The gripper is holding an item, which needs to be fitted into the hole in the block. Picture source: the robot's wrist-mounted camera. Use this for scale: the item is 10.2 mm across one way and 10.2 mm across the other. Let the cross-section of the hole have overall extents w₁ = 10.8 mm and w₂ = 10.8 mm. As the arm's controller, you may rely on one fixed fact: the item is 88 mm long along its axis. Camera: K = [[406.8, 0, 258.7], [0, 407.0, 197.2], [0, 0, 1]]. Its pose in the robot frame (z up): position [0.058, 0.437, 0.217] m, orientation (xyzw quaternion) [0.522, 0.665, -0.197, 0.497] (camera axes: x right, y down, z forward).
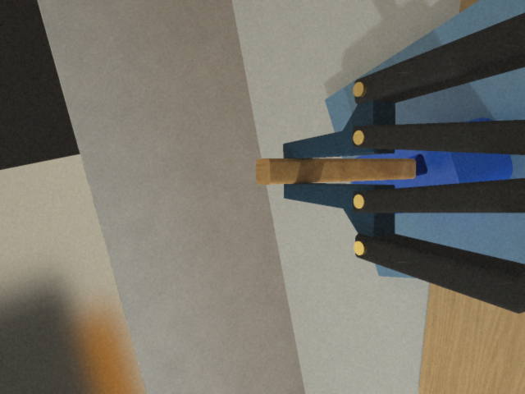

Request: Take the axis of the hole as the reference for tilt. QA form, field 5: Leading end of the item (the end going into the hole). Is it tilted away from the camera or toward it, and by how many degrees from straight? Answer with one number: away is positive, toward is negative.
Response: 8.0°
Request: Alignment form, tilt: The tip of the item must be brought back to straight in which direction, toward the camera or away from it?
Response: The tip must be brought back 8.0° toward the camera.
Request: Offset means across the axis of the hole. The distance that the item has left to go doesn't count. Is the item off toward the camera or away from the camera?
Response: toward the camera
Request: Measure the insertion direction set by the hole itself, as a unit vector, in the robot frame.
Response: [0.00, 0.00, -1.00]
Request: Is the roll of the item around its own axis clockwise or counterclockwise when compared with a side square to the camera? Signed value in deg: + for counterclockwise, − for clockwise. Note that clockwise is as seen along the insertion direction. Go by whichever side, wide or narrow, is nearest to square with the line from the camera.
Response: 0.0
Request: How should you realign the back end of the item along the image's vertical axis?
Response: Tilt it down
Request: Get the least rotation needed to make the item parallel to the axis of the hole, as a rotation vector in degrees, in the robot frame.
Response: [1, 13, 0]
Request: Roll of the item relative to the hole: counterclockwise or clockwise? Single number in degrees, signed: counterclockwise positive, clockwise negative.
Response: -11.6
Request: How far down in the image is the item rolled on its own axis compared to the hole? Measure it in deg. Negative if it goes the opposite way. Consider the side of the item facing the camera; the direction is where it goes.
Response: +11.6
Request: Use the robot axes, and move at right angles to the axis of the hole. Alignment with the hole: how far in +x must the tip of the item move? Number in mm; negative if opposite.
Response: +1.0
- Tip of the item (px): [407, 168]
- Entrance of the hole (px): [417, 165]
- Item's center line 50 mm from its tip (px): [333, 170]
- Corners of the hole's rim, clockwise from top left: [406, 157], [422, 153], [428, 173], [412, 177]
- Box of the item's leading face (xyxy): [398, 158, 415, 178]
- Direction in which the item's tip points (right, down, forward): [0.85, -0.05, 0.53]
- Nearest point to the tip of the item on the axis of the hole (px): [404, 169]
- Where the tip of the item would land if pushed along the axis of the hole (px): [420, 164]
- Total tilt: 13.3°
